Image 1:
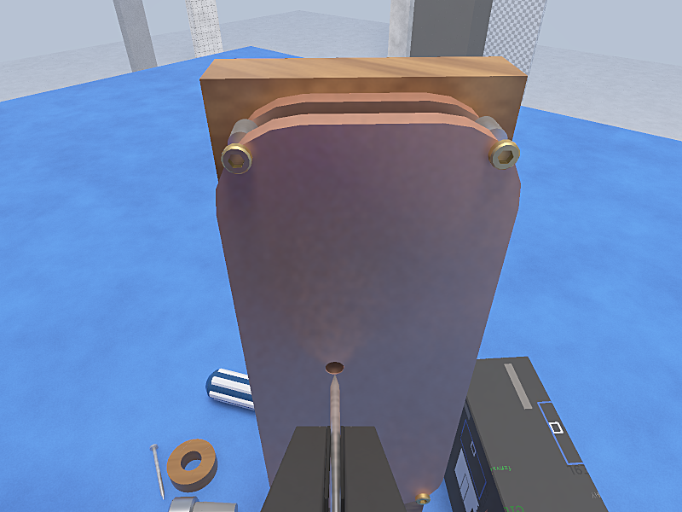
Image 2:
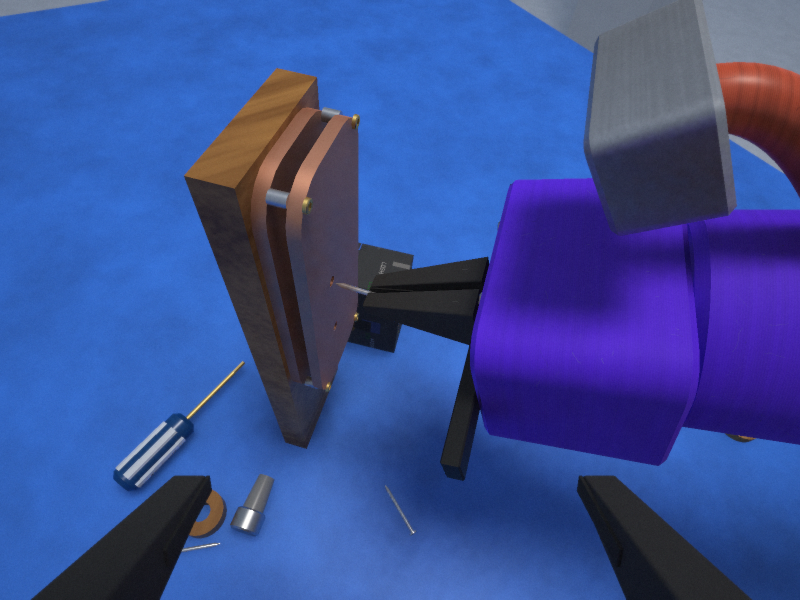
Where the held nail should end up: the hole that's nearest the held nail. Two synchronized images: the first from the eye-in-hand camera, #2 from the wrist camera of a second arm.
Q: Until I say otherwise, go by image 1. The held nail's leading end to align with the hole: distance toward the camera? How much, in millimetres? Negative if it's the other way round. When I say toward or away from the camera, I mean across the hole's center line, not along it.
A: 1.0
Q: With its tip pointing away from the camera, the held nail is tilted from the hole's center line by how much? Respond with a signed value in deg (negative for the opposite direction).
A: -2.4
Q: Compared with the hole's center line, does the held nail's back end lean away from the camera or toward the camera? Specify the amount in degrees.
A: 2.4° away
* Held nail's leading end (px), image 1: x=334, y=375
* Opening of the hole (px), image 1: x=334, y=368
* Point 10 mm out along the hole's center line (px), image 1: x=335, y=403
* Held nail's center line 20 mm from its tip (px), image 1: x=335, y=455
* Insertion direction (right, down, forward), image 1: [-0.04, -0.60, 0.80]
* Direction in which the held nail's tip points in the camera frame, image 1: [-0.02, -0.63, 0.77]
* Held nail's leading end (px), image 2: x=335, y=283
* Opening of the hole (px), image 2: x=332, y=280
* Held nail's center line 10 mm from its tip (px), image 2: x=358, y=290
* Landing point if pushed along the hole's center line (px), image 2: x=332, y=282
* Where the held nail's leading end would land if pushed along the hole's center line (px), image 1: x=334, y=370
